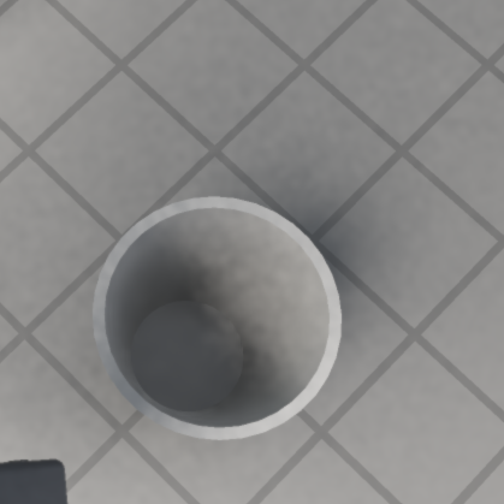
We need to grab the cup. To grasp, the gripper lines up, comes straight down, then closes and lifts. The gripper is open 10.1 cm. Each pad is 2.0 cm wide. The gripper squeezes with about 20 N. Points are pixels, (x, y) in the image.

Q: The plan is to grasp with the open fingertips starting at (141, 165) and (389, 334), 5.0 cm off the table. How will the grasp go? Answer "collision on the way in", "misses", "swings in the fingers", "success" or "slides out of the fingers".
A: slides out of the fingers
